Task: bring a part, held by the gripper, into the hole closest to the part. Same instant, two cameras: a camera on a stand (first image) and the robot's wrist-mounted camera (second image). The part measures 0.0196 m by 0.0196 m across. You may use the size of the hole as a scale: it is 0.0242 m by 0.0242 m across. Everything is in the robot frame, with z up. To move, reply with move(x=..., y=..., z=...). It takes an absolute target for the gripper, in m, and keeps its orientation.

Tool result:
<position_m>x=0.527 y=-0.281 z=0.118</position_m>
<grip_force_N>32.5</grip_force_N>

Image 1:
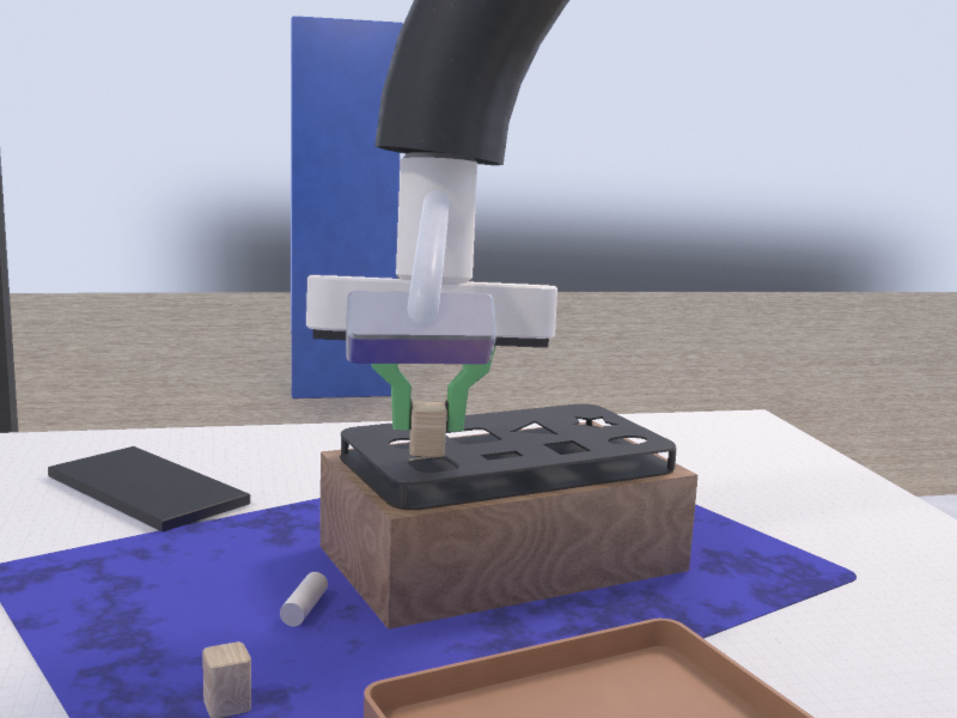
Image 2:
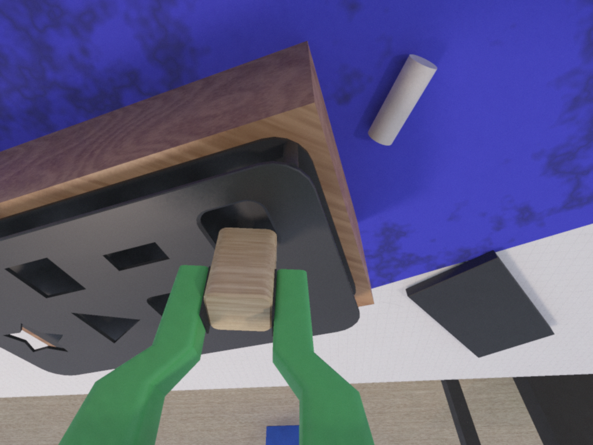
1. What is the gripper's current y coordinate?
-0.281
